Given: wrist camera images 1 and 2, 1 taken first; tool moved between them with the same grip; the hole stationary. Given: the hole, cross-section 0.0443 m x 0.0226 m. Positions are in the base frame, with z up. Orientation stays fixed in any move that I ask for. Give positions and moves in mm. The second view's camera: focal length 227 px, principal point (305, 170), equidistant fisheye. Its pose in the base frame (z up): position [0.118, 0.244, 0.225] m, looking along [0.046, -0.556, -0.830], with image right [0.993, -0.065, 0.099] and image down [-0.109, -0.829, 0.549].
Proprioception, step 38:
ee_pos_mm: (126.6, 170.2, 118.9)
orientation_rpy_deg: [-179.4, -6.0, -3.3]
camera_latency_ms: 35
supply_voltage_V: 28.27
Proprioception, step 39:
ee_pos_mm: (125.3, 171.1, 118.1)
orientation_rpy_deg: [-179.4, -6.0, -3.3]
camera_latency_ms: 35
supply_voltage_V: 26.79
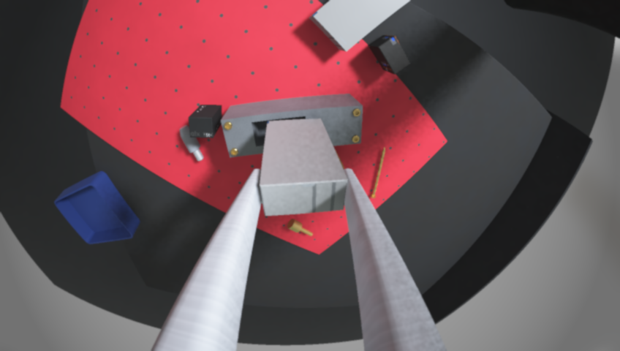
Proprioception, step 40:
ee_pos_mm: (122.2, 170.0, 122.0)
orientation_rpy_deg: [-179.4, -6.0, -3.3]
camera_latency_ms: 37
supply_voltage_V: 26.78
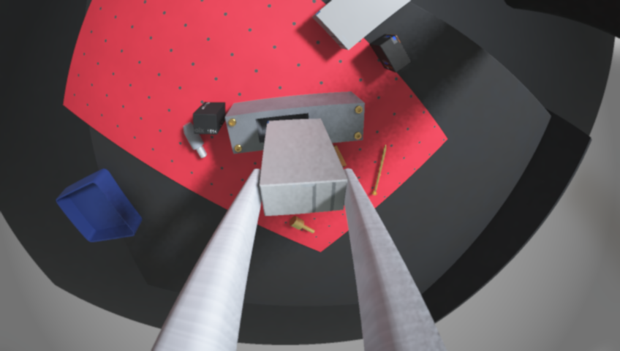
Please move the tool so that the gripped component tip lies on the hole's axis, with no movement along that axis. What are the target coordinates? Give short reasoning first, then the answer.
Now at (122.2, 170.0, 122.0)
Move by (-9.1, 0.1, 0.0)
x: 122.2 - 9.1 = 113.1
y: 170.0 + 0.1 = 170.1
z: 122.0 + 0.0 = 122.0
So: (113.1, 170.1, 122.0)
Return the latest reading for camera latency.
37 ms
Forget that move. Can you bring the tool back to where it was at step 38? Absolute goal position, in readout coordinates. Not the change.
(126.6, 170.2, 118.9)
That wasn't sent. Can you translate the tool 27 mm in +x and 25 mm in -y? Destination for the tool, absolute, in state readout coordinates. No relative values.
(149.2, 145.0, 122.0)
